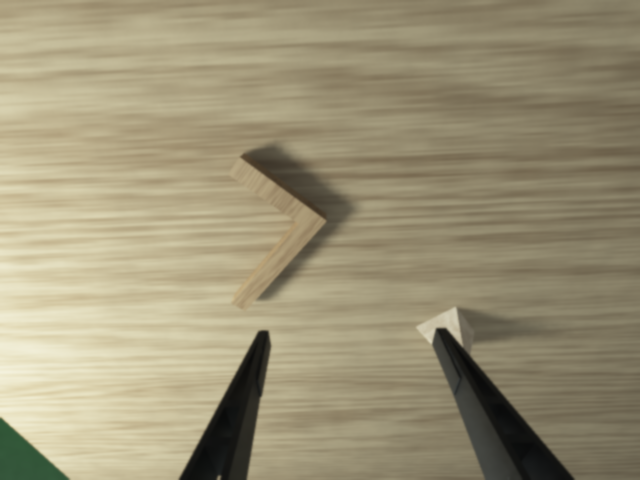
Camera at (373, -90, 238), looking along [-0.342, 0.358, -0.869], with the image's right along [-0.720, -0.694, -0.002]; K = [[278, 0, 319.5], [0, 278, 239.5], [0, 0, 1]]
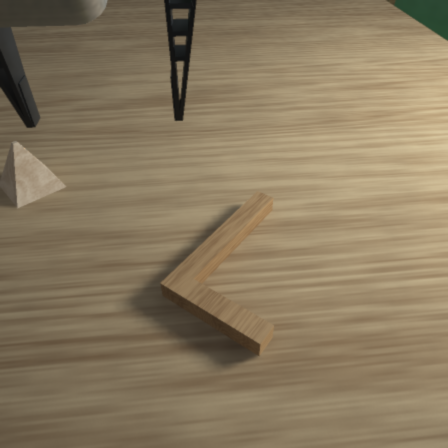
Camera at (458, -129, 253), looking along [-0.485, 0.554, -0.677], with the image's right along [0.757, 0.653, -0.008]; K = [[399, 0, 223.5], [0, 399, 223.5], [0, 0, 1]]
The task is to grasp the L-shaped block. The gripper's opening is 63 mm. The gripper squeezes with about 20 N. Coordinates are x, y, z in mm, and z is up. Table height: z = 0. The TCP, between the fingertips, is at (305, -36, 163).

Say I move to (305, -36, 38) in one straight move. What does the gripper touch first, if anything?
Nothing

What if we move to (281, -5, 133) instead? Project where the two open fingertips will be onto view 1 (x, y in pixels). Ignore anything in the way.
(276, 344) and (391, 342)

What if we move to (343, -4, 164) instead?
(139, 334) and (304, 332)
